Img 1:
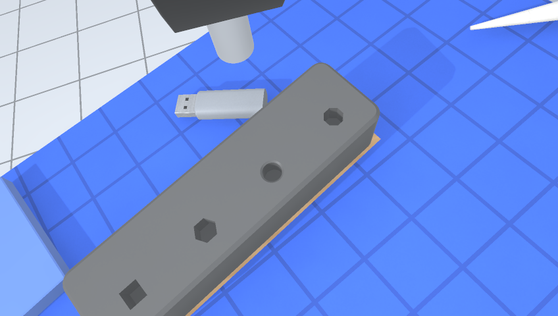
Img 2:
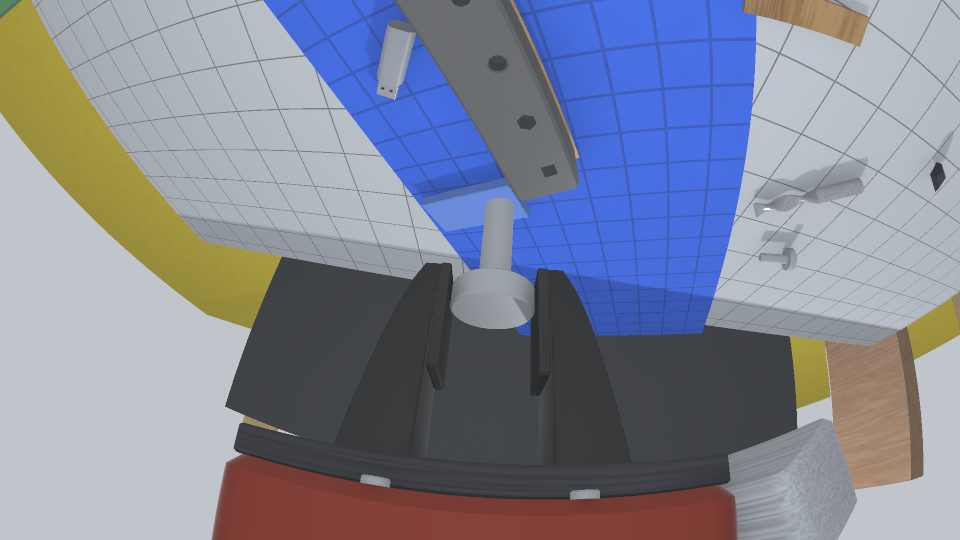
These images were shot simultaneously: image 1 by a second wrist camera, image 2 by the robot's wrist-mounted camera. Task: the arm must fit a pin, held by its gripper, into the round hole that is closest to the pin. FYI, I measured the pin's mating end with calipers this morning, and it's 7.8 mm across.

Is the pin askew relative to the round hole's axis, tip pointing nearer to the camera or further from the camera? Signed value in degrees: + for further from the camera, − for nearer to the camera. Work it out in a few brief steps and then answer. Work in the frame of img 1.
Tip at (236, 50)
10 mm back along its center line: (225, 16)
If it were straight, that would be at (226, 17)
The difference has a component of 0.7 px further from the camera
At about 4.36 px/mm, that's 0.7 / 4.36 = 0.2 mm
Its back end leans asin(0.2 / 10) = 1° that way, so its tip points nearer to the camera
Answer: -1
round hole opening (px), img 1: (271, 171)
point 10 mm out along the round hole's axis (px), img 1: (269, 162)
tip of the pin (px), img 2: (500, 204)
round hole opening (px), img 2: (497, 64)
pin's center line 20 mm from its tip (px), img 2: (495, 264)
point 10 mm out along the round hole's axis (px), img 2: (496, 74)
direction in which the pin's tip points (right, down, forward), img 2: [0.09, -0.84, 0.53]
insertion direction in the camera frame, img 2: [0.07, -0.84, 0.54]
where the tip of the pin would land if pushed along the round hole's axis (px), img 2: (506, 64)
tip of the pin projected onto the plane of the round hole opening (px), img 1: (274, 179)
